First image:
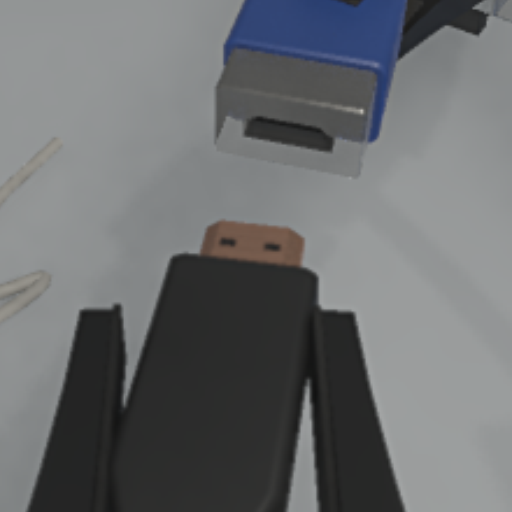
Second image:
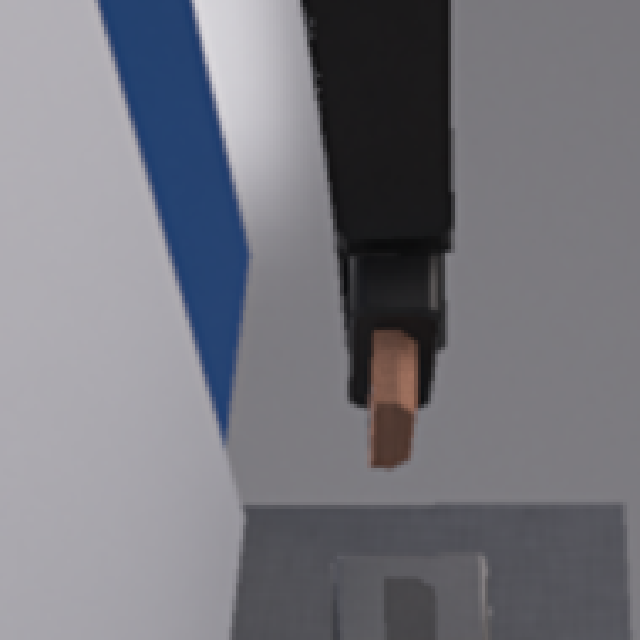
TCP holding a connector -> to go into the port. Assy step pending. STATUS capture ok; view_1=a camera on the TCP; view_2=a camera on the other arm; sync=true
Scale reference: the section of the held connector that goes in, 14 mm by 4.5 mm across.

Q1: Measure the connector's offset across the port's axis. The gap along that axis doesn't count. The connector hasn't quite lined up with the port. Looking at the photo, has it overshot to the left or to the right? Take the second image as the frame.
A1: It has overshot to the left.
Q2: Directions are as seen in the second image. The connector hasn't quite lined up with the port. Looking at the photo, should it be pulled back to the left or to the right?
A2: It should be pulled back to the right.
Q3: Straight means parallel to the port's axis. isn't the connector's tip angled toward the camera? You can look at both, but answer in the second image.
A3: no
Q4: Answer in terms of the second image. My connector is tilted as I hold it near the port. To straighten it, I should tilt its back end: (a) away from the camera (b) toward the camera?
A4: a
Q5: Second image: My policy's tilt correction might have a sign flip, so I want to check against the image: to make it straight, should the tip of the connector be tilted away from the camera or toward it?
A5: The tip should be tilted toward the camera.
